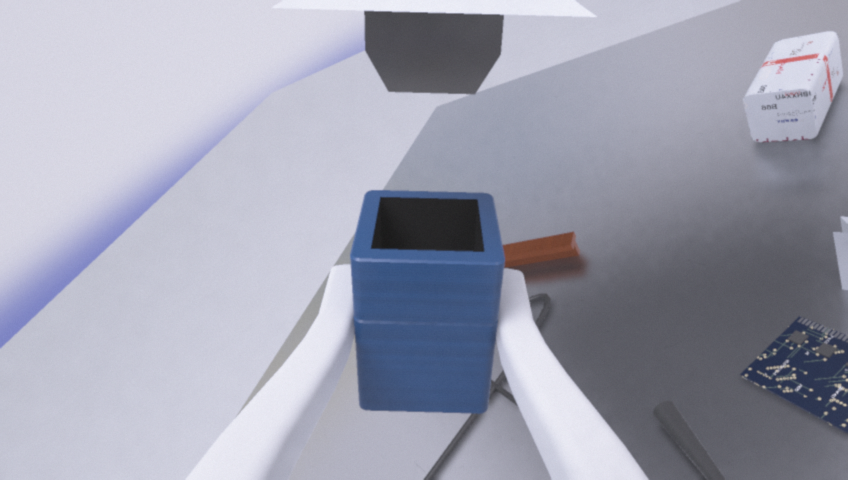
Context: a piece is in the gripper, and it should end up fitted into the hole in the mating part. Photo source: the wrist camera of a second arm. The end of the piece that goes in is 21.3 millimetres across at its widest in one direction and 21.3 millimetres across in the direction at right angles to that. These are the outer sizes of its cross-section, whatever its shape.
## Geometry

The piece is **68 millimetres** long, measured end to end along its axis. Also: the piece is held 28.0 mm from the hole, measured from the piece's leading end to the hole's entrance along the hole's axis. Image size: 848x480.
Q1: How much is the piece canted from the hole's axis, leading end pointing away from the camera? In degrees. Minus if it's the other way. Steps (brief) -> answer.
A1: If it were straight, the piece would be seen about 74° from end-on
It's seen about 81° from end-on
Its rear end leans 81 - 74 = 7° away from the camera, so its leading end points towards the camera
Final answer: -7
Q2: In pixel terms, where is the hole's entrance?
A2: (428, 222)
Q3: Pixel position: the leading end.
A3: (431, 86)
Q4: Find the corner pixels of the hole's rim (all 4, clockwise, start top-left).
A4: (380, 196), (477, 199), (484, 252), (370, 249)
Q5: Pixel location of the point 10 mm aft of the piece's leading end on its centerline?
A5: (433, 26)
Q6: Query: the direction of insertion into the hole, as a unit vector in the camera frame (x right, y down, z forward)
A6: [-0.02, 0.85, 0.53]
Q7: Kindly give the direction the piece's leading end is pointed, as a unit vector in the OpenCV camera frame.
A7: [-0.03, 0.91, 0.42]
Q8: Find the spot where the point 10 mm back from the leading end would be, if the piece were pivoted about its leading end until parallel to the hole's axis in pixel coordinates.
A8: (433, 27)
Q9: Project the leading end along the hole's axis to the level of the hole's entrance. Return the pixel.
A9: (428, 222)
